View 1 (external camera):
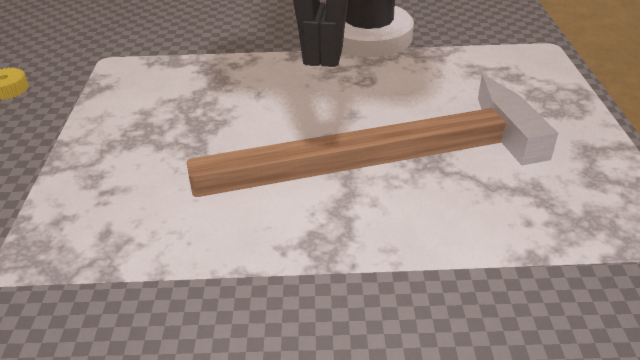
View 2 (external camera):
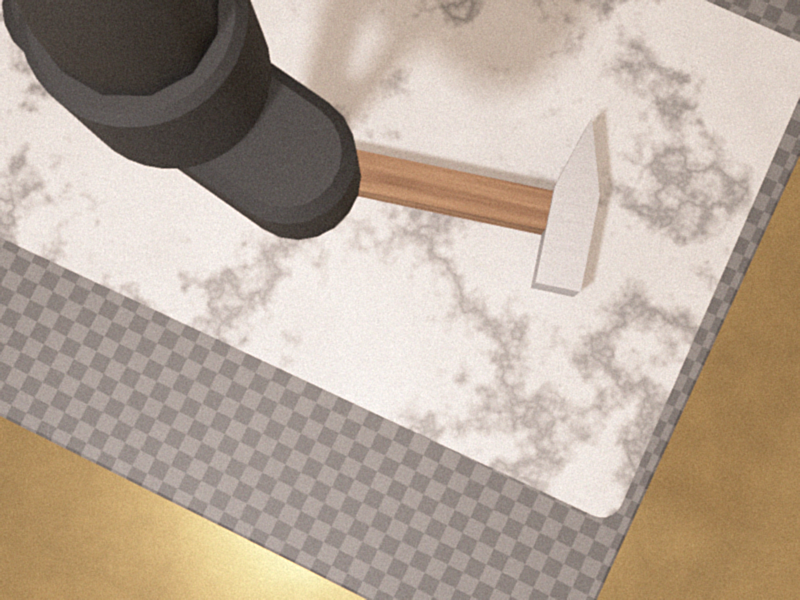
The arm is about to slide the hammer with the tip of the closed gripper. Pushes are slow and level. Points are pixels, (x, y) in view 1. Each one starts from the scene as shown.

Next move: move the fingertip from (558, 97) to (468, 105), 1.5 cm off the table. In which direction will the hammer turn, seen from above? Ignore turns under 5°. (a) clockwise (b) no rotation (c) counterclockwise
c

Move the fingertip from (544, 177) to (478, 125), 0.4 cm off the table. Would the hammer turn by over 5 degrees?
No.

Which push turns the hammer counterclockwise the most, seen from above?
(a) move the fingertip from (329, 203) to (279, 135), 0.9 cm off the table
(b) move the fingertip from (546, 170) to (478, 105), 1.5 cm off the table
(b)
